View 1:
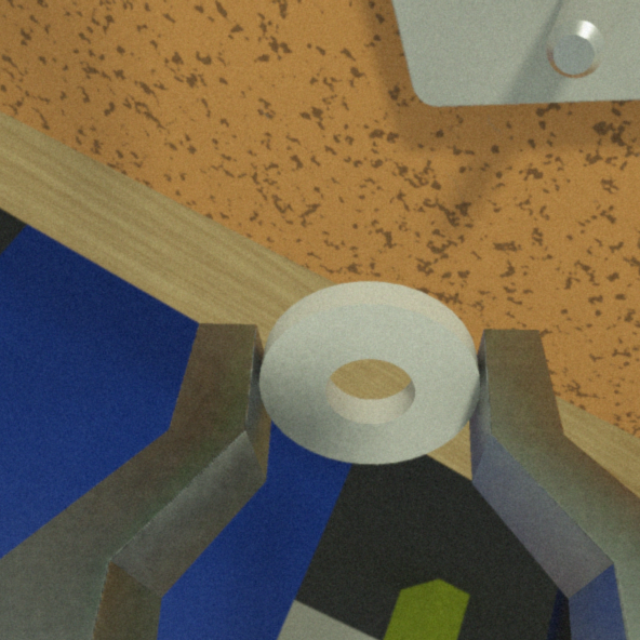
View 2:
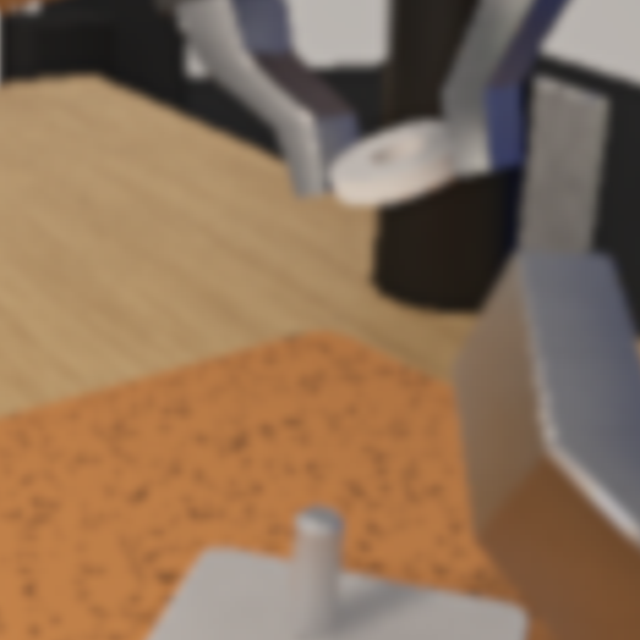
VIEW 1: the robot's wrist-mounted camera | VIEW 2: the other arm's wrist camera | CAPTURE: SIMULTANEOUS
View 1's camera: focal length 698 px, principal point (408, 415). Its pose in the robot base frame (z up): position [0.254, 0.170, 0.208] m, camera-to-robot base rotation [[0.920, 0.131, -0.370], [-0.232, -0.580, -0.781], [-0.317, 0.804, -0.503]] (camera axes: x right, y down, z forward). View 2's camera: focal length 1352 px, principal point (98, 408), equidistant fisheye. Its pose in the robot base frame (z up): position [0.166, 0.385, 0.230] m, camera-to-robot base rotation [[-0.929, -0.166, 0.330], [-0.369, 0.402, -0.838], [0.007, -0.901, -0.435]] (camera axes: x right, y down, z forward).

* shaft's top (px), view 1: (573, 55)
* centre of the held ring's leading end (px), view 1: (371, 368)
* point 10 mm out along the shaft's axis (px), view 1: (564, 81)
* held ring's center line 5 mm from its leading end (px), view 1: (370, 390)
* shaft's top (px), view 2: (321, 514)
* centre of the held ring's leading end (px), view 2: (406, 172)
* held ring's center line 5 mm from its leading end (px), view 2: (399, 152)
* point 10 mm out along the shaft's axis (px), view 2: (324, 479)
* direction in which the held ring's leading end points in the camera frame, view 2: [0.39, 0.84, 0.38]
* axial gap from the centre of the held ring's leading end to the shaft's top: 91.3 mm
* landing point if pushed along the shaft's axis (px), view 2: (370, 527)
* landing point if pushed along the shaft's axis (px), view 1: (512, 51)
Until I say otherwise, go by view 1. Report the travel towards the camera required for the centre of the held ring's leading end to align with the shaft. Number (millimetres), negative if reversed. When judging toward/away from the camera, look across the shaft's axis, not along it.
+4.4
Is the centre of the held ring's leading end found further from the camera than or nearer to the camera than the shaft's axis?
further
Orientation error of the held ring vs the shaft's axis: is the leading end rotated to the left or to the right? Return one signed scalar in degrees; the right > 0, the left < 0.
-16
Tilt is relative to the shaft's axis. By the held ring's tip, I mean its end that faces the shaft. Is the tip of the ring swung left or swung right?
It's swung left.
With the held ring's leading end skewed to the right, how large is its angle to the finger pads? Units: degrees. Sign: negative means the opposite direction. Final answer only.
0
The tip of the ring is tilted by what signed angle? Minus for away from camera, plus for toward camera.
-17°
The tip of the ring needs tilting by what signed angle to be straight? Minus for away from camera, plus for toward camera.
+17°
